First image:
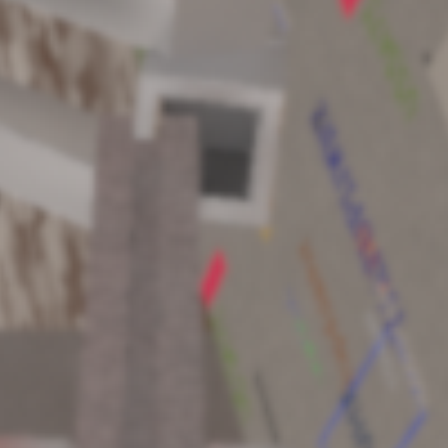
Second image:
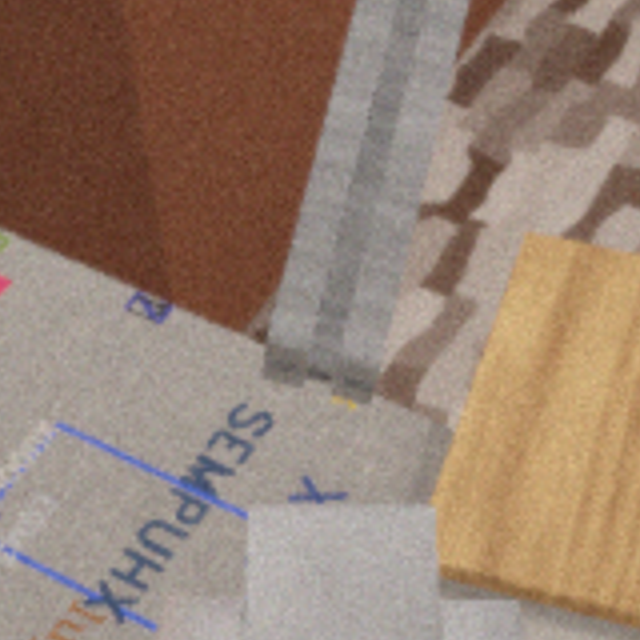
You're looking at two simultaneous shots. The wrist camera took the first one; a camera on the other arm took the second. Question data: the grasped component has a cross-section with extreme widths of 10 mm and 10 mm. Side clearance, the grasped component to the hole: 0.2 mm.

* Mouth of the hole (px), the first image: [205, 152]
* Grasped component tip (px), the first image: [147, 157]
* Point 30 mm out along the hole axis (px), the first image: [192, 240]
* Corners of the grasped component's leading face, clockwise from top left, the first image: [99, 113], [197, 116], [194, 201], [97, 198]
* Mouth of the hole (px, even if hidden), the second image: [342, 520]
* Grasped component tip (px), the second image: [319, 374]
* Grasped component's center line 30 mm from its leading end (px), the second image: [394, 80]
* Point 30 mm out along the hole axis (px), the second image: [345, 202]
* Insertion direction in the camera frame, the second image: [-0.01, 0.95, -0.31]
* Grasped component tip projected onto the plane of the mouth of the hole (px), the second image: [317, 507]
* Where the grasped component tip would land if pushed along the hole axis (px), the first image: [154, 127]

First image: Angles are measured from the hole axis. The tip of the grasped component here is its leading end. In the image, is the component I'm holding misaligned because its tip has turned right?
No

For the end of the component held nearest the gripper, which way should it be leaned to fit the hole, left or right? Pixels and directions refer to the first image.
left

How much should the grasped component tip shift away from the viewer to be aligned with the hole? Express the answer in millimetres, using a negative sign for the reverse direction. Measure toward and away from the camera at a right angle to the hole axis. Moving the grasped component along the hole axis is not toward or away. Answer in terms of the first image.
1.6

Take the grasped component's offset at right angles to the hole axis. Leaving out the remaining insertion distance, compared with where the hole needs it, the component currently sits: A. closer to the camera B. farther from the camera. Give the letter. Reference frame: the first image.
A

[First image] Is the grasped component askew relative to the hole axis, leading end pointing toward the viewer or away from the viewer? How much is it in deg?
Toward, 12 deg

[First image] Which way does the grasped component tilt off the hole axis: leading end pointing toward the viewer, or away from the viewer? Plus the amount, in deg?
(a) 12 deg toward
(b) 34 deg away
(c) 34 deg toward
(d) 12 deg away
a

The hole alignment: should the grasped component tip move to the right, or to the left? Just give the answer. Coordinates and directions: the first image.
Right
